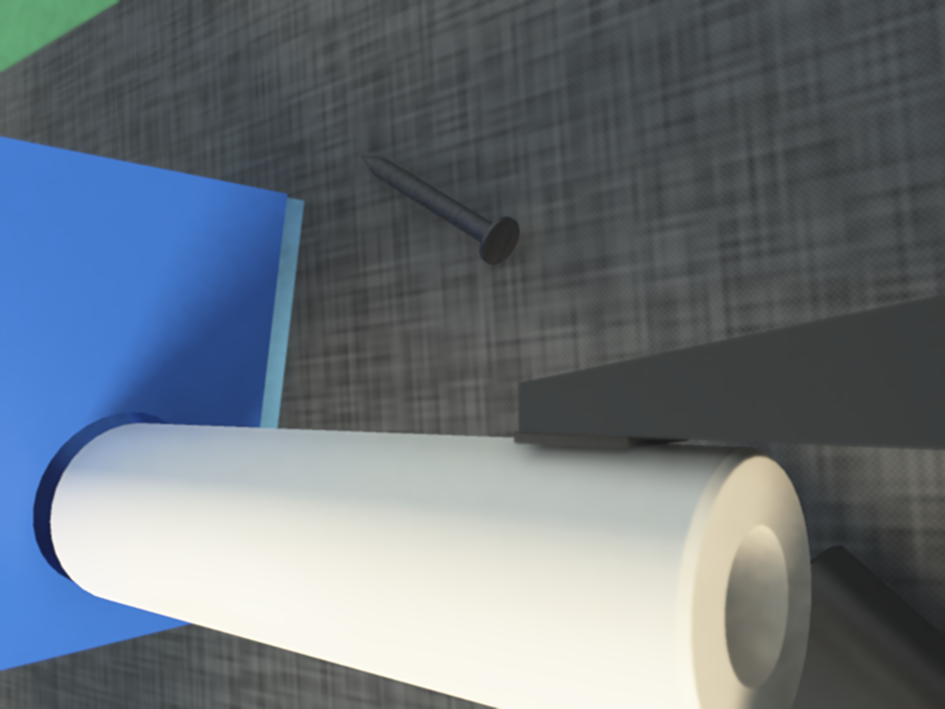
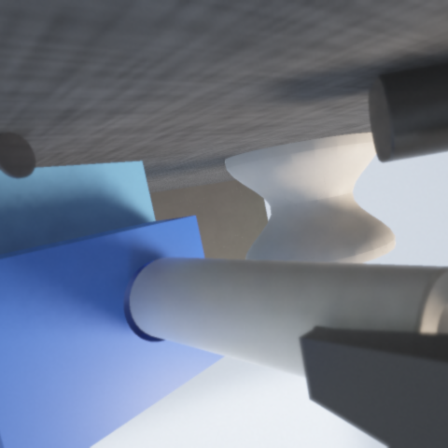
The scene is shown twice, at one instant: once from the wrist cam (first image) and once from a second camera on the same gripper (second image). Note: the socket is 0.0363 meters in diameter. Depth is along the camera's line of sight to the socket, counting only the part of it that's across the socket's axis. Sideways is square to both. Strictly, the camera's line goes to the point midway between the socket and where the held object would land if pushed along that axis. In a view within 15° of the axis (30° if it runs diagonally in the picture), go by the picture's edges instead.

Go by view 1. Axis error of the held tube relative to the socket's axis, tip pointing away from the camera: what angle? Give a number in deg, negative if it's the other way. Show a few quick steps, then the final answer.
Tip at (137, 510)
50 mm back along its center line: (296, 535)
If it were straight, that would be at (299, 587)
The difference has a component of 22.2 px towards the camera
At about 4.14 px/mm, that's 22.2 / 4.14 = 5.4 mm
Its rear end leans asin(5.4 / 50) = 6° that way, so its tip points away from the camera
Final answer: 6

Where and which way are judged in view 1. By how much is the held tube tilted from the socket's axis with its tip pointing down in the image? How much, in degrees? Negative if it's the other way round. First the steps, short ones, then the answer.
Tip at (137, 510)
50 mm back along its center line: (296, 535)
If it were straight, that would be at (299, 587)
The difference has a component of 46.1 px up in the image
At about 6.15 px/mm, that's 46.1 / 6.15 = 7.5 mm
Its rear end leans asin(7.5 / 50) = 9° that way, so its tip points down in the image
Final answer: 9

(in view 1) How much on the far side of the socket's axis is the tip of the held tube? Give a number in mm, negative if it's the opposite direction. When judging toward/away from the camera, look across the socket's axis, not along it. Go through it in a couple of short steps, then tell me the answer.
View 1: tip at (137, 510), socket at (120, 498)
View 2: tip at (169, 296), socket at (160, 300)
Let g be the gap along the axis, d the offset away from view 1's camera, and s the offset downward in view 1
s ≈ 0.7 mm
In view 1 it looks 4.0 mm out along the axis: 0.57 g + 0.82 d = 4.0
In view 2 it looks -1.6 mm across the axis (down is positive): -0.99 d + 0.15 s = -1.6
Solving: g = 4.5 mm, d = 1.7 mm
Final answer: 1.7
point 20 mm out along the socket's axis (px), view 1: (176, 525)
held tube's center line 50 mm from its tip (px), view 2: (241, 307)
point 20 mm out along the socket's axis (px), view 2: (191, 300)
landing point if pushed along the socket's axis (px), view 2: (162, 296)
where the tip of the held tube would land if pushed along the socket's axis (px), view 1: (125, 505)
